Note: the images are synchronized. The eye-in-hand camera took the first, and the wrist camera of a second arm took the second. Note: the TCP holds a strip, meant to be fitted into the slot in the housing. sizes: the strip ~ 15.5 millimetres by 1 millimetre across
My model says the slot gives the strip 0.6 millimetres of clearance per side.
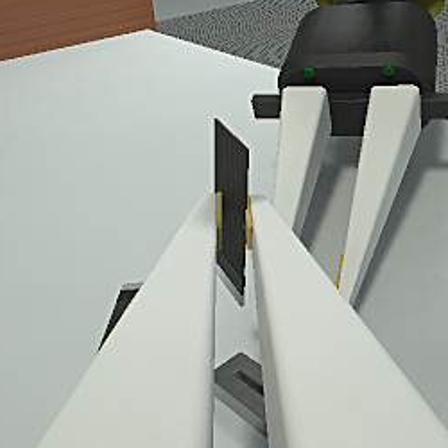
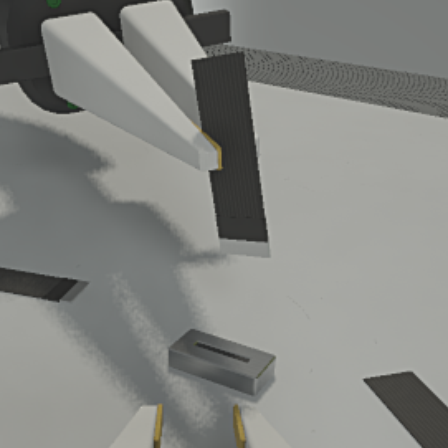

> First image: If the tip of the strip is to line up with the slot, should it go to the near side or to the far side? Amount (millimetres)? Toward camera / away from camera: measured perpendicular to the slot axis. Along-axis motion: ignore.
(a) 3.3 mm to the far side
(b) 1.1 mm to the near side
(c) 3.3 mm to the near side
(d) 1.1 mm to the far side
c
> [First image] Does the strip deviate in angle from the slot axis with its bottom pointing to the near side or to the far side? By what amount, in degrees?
11° to the far side
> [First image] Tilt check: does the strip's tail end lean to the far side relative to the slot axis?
No
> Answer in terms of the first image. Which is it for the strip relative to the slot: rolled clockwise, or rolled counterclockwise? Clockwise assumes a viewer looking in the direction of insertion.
Clockwise
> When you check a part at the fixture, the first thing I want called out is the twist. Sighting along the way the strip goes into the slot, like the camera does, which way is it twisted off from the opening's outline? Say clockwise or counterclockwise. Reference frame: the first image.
clockwise
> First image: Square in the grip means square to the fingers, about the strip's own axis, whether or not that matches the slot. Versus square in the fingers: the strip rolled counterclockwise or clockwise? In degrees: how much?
28° counterclockwise
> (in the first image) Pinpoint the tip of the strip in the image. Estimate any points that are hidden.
[228, 286]
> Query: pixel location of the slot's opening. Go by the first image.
[255, 385]
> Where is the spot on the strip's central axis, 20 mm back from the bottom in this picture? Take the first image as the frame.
[229, 227]
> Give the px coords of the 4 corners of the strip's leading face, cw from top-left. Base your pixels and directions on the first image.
[212, 269], [216, 268], [244, 305], [240, 307]
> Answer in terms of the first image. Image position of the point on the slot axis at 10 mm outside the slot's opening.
[251, 356]
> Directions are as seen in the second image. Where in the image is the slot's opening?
[221, 351]
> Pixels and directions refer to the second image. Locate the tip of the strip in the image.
[245, 254]
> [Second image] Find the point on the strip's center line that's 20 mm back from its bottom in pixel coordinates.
[233, 176]
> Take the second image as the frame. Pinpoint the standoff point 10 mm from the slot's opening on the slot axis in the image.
[223, 320]
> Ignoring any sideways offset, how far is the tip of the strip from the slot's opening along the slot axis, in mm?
30.5 mm
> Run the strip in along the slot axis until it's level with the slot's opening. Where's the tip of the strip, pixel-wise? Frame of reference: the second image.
[238, 354]
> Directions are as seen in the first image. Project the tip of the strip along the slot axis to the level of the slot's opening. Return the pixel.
[242, 379]
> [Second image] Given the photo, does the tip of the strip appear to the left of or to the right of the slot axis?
Right
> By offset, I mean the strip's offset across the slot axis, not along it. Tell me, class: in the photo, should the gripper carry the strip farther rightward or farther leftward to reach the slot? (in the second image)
It should carry it farther leftward.
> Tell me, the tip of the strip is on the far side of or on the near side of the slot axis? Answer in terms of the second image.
Near side
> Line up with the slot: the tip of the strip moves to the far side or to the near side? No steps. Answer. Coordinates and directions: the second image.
Far side
